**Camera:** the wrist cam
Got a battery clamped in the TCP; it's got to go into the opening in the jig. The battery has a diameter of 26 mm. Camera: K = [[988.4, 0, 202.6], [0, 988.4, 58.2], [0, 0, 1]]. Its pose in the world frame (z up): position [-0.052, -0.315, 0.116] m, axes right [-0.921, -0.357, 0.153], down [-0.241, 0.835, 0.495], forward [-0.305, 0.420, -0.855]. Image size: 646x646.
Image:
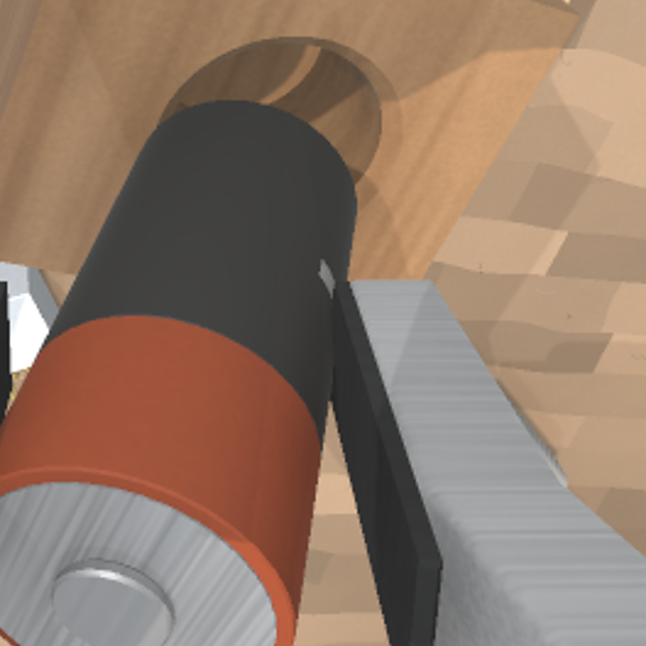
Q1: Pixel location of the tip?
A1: (243, 195)

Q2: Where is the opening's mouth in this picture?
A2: (278, 149)

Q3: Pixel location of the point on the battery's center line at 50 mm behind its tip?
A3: (115, 599)

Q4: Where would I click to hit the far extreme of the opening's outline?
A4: (305, 229)

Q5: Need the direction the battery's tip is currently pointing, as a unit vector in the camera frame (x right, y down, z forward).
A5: [0.22, -0.46, 0.86]

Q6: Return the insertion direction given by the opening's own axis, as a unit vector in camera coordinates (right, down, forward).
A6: [-0.15, -0.50, 0.86]

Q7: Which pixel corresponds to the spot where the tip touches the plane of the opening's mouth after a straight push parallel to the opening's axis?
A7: (232, 159)

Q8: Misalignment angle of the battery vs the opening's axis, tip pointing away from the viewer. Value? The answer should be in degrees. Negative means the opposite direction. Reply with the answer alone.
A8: +8.5

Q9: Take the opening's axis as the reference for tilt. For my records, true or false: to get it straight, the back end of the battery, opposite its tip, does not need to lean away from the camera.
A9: False

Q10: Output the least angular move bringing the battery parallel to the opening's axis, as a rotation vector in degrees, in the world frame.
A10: [6, -21, 0]

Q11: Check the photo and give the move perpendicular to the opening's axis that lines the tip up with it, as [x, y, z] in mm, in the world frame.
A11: [-4.9, -3.0, 0.0]

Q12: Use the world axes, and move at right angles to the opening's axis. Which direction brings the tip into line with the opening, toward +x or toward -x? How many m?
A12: -x, 0.0049 m

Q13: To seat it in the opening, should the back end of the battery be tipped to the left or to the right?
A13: right

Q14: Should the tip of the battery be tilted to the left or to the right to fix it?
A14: The tip should be tilted to the left.
